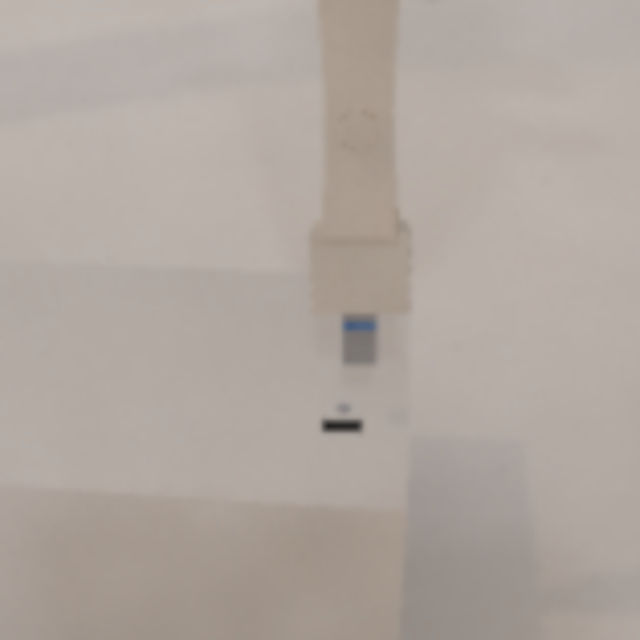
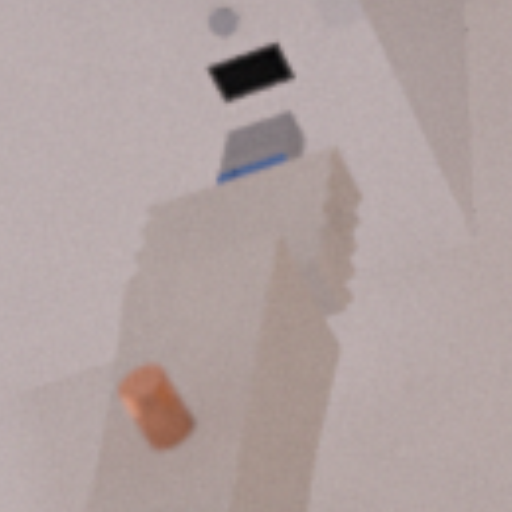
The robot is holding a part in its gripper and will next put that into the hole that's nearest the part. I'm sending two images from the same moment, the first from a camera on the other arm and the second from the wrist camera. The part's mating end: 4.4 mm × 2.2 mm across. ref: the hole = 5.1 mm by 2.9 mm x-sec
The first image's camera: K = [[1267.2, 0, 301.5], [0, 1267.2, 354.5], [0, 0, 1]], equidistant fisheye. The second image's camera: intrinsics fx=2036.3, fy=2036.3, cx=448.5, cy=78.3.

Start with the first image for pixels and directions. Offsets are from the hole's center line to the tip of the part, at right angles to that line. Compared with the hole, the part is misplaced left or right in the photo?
Right

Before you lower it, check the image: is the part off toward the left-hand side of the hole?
No

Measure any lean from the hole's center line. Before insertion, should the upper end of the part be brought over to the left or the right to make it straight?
right

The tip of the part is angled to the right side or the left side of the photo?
It is angled to the right side.
